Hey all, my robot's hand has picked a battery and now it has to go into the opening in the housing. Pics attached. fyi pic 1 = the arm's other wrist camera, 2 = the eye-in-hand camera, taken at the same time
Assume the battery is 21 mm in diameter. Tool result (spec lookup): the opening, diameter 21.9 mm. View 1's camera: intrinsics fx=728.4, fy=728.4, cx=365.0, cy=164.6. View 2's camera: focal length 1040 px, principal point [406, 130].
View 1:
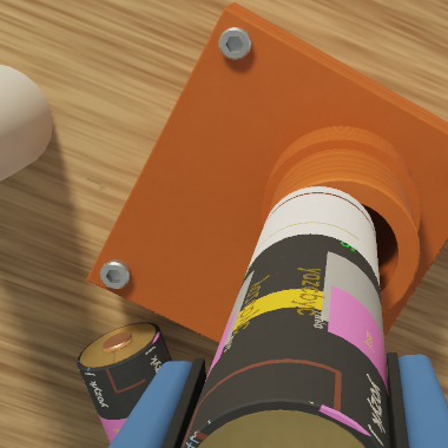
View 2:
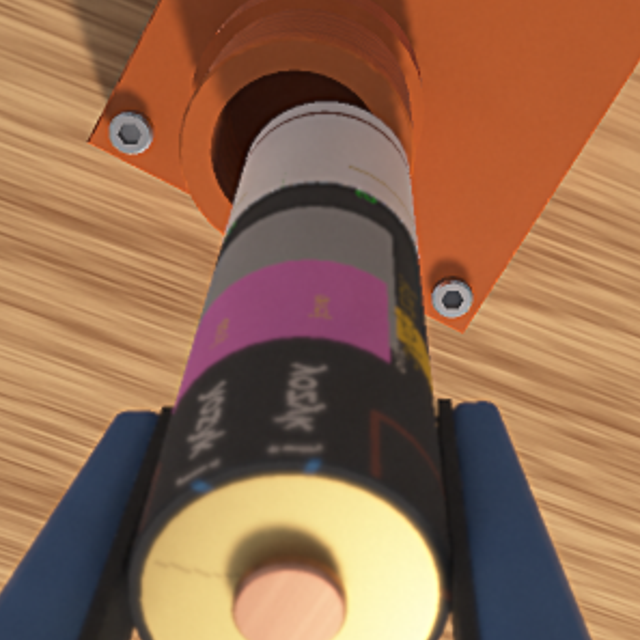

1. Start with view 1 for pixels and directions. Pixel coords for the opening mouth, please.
[340, 254]
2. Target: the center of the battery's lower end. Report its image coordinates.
[319, 240]
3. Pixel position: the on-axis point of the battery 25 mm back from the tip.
[311, 297]
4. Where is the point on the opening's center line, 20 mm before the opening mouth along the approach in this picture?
[339, 305]
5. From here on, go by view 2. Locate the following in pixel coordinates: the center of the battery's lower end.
[327, 179]
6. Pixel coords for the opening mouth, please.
[297, 154]
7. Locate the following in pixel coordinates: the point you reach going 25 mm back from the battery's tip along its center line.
[319, 270]
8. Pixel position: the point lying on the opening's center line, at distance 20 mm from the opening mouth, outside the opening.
[283, 211]
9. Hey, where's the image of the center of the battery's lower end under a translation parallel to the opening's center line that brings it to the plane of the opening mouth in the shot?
[327, 177]
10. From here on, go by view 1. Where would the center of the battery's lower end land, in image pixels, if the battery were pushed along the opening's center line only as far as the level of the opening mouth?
[319, 239]
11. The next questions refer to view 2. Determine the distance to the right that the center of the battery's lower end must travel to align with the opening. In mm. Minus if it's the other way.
-4.4
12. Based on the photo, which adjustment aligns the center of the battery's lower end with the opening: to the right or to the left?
Left
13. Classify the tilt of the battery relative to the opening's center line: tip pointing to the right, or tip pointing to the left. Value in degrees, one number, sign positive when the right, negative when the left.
-1
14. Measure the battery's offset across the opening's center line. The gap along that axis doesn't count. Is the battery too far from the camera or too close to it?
Too far from the camera, by 2.4 mm.
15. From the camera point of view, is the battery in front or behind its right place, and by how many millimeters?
Behind, 2.4 mm
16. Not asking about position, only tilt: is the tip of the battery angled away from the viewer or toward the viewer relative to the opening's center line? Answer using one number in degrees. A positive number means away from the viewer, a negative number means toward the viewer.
-3
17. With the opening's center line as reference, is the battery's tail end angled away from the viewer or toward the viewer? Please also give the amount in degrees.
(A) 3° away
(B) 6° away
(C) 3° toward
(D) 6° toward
A
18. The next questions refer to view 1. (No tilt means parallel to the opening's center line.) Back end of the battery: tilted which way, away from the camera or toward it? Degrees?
Toward the camera, 3°
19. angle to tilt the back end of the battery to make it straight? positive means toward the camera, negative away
-3°
